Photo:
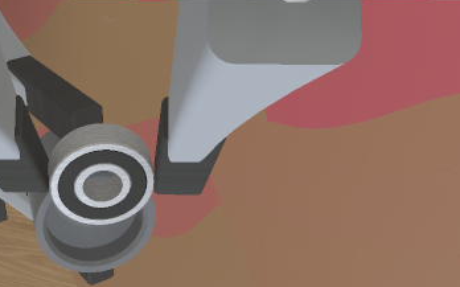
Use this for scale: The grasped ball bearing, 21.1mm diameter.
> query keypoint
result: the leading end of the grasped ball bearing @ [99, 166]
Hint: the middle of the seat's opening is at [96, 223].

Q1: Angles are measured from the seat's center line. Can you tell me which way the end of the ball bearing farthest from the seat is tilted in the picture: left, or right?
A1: Left

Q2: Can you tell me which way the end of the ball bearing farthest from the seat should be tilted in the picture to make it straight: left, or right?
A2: Right

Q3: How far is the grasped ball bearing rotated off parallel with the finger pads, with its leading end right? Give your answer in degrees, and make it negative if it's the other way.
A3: -8

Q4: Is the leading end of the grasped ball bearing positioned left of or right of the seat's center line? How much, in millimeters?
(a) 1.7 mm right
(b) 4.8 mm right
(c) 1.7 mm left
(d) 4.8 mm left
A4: b

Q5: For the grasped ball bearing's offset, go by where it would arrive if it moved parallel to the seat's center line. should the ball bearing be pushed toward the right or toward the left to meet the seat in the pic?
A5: toward the left

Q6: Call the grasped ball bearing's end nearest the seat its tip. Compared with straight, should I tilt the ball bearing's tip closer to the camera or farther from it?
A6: Farther from the camera.

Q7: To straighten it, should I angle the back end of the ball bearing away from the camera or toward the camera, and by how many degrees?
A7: Toward the camera, 8 degrees

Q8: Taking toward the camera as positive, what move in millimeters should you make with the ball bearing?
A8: -15.1 mm
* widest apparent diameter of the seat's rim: 99 px
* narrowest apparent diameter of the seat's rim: 81 px
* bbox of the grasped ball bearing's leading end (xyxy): [48, 123, 150, 205]
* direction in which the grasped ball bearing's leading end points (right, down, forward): [-0.12, -0.72, 0.68]
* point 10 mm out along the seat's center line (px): [105, 248]
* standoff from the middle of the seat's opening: 3.3 mm
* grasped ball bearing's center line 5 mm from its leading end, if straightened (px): [104, 178]
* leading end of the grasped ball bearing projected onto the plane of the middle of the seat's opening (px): [96, 159]
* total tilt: 11°
